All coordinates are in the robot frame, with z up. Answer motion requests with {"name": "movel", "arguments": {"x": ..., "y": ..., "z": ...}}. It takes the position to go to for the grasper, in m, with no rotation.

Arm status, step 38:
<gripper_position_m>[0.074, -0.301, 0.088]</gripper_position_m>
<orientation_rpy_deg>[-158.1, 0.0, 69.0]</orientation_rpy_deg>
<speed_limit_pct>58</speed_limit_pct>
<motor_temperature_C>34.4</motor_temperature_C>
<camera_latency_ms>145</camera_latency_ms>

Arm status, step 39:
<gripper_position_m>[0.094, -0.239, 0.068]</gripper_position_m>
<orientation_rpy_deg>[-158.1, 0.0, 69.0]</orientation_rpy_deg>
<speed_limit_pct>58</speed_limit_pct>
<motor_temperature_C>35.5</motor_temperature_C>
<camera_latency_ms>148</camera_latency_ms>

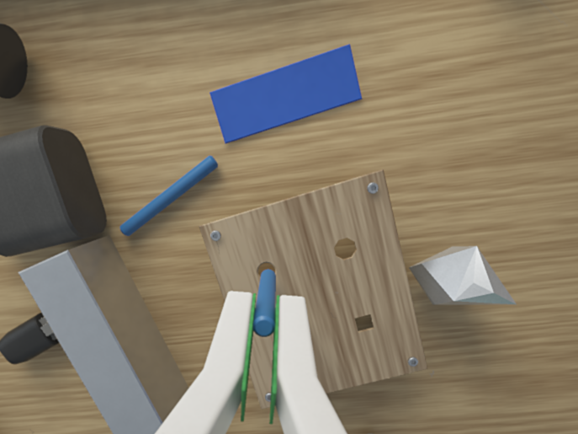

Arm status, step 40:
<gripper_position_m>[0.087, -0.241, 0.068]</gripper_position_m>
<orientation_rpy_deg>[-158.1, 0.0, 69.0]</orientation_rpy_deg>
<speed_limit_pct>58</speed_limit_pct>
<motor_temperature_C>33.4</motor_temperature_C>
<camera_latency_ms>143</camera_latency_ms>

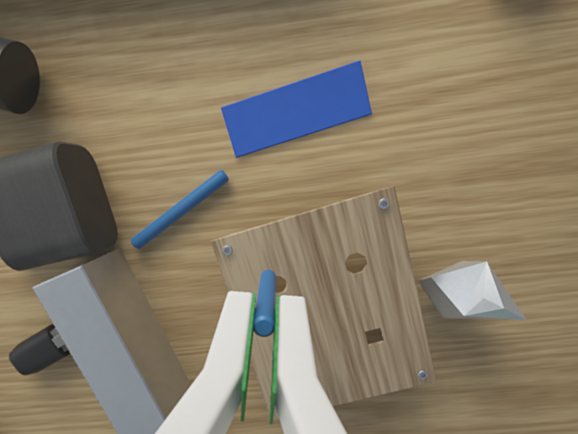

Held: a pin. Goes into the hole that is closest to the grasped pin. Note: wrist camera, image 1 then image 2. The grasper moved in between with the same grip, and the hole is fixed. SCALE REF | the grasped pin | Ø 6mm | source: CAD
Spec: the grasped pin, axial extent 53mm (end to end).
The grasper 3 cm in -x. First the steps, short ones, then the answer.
Now at [0.087, -0.241, 0.068]
Move by [-0.030, 0.000, 0.000]
x: 0.087 - 0.030 = 0.057
y: -0.241 + 0.000 = -0.241
z: 0.068 + 0.000 = 0.068
Final answer: {"name": "movel", "arguments": {"x": 0.057, "y": -0.241, "z": 0.068}}
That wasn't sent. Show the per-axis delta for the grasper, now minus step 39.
[-0.007, -0.002, 0.000]
